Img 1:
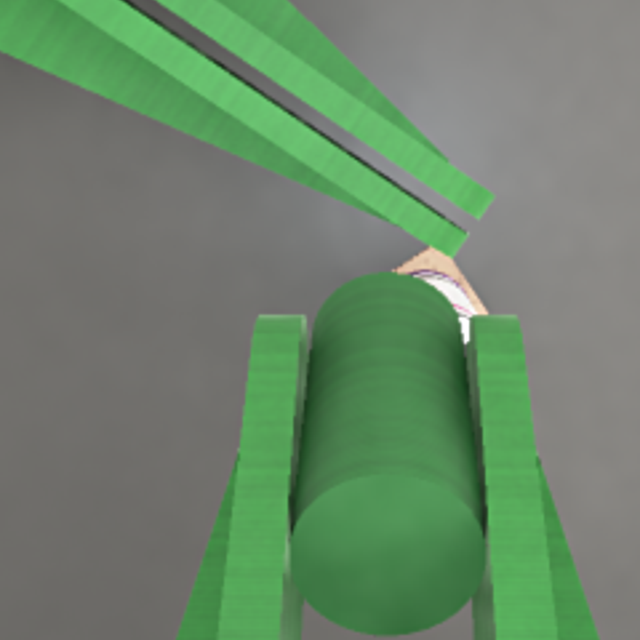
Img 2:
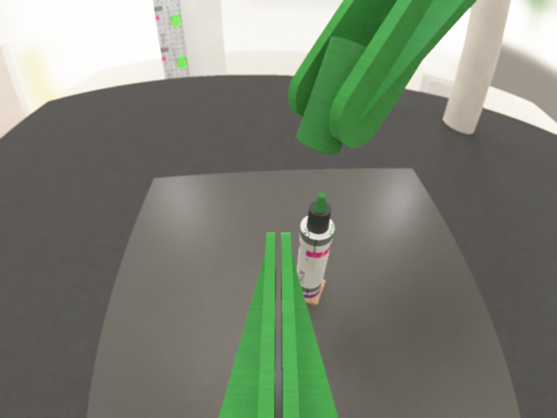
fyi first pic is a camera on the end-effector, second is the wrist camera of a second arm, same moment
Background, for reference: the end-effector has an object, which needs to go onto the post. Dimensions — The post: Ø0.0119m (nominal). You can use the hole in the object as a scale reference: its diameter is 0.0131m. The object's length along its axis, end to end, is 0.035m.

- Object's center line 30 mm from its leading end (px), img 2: [350, 59]
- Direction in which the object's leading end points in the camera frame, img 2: [-0.29, 0.80, 0.53]
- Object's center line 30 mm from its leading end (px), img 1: [387, 520]
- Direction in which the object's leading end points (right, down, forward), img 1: [0.00, -0.39, 0.92]
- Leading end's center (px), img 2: [318, 144]
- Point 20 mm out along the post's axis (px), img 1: [458, 437]
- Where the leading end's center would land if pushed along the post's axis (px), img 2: [310, 218]
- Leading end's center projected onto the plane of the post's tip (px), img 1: [385, 298]
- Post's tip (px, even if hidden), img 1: [449, 403]
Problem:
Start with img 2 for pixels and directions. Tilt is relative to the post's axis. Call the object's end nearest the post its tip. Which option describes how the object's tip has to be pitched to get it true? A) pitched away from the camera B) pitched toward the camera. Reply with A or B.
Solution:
A
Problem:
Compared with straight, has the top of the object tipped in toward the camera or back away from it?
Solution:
It has tipped 14.7 degrees back away from the camera.
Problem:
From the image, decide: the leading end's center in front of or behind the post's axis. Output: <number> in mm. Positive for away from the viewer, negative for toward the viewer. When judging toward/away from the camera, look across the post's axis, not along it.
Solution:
-15
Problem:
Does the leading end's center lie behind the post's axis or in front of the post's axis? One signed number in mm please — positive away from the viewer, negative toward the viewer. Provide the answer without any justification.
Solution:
-15
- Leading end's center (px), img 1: [387, 339]
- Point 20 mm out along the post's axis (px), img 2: [326, 159]
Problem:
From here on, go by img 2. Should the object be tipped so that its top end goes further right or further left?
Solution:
left
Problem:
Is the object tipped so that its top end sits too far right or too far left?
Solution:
right
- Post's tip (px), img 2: [322, 195]
